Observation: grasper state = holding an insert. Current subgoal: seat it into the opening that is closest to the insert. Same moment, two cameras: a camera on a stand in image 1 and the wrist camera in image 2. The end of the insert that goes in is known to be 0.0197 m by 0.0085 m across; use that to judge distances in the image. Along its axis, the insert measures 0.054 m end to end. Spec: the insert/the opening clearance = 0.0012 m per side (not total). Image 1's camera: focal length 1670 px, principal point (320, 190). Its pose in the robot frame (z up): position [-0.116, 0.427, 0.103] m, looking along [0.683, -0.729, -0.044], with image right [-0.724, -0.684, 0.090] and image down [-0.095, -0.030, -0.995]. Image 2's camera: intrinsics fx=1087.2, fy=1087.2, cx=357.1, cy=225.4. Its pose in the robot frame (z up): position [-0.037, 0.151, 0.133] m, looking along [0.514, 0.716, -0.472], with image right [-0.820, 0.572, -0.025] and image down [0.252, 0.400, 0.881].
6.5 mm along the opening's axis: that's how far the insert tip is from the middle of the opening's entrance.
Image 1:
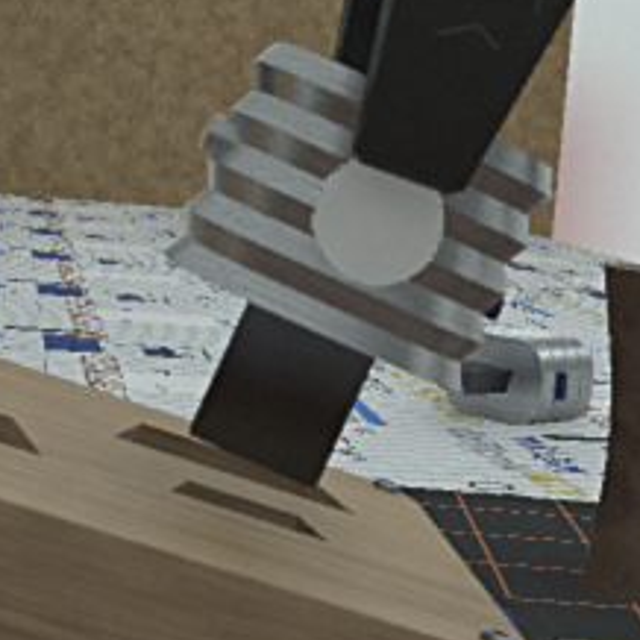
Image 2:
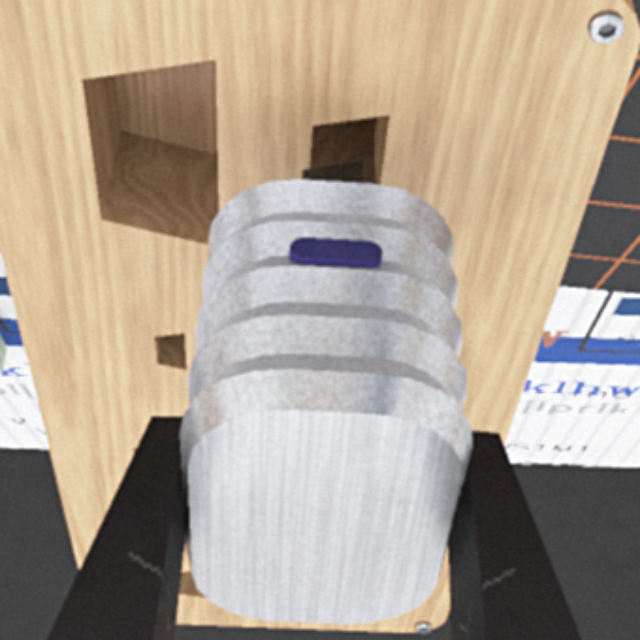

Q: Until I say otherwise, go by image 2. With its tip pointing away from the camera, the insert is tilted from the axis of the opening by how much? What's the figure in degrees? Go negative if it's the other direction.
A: 5

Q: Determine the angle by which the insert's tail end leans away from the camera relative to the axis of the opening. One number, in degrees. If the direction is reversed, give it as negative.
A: -5

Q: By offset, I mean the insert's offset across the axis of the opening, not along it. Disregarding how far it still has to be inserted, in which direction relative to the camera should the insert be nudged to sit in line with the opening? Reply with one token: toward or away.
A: toward

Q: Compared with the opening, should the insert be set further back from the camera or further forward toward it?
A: Further forward

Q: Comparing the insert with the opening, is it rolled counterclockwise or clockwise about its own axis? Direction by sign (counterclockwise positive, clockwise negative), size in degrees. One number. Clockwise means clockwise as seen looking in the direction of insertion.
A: 0

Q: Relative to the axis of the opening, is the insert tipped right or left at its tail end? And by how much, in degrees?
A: 0°

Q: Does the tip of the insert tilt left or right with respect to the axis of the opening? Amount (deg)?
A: 0°

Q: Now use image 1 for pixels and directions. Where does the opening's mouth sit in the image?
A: (246, 507)

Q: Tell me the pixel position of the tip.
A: (248, 455)

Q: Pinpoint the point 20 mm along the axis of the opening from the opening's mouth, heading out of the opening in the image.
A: (294, 371)

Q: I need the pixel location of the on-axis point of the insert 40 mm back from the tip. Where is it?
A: (368, 196)

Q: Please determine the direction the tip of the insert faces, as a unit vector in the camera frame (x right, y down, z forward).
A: [-0.42, 0.91, 0.00]

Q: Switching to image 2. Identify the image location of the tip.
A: (328, 208)

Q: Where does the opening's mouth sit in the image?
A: (346, 169)

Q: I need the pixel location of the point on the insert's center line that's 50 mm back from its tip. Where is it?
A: (321, 498)

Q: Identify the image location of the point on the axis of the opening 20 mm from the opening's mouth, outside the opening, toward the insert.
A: (344, 271)

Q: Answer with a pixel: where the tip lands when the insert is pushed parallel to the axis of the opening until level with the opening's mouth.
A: (329, 177)

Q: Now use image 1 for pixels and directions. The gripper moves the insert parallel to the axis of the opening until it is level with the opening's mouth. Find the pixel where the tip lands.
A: (233, 499)
